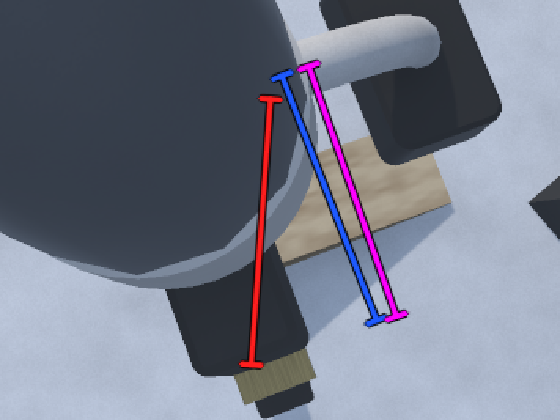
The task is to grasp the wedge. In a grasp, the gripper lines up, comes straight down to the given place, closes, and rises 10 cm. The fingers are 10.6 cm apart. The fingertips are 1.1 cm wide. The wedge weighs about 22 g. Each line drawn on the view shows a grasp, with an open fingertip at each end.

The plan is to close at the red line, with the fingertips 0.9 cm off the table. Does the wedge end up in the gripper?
No
